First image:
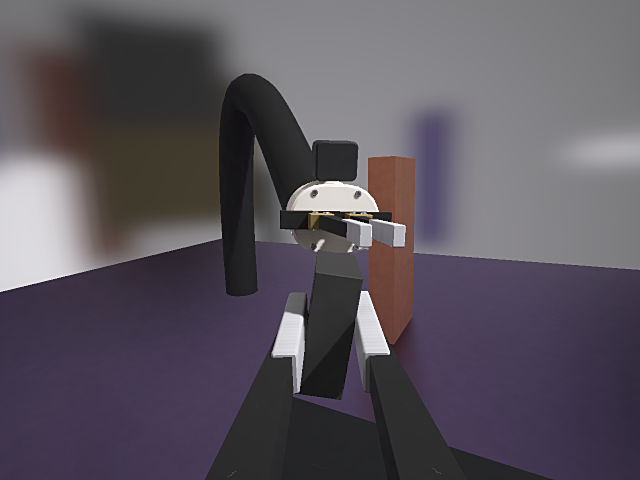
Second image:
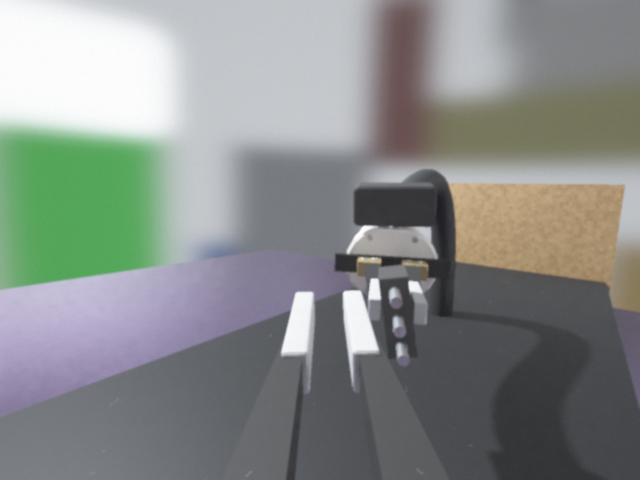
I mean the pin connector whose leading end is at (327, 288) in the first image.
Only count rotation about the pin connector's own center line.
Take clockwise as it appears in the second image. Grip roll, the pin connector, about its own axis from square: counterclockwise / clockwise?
Counterclockwise

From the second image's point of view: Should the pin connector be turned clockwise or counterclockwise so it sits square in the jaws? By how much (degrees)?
Clockwise, 10°

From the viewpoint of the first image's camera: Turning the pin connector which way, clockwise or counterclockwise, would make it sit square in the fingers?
Counterclockwise
